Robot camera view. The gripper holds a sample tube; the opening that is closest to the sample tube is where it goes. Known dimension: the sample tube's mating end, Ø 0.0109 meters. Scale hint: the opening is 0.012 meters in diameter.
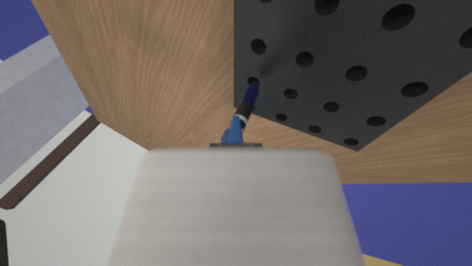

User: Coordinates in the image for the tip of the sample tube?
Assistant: [256, 83]

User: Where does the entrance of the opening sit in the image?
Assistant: [253, 82]

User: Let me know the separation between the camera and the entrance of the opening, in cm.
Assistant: 16.3 cm

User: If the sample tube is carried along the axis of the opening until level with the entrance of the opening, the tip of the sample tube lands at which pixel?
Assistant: [258, 79]

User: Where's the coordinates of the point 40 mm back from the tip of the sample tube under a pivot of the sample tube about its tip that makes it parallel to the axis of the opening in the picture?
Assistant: [237, 118]

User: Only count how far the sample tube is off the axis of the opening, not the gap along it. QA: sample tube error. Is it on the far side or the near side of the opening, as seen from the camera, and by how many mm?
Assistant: Near side, 5.0 mm

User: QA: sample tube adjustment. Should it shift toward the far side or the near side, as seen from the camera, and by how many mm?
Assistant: Far side, 5.0 mm

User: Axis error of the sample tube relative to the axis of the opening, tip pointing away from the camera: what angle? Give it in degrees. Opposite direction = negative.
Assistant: 8
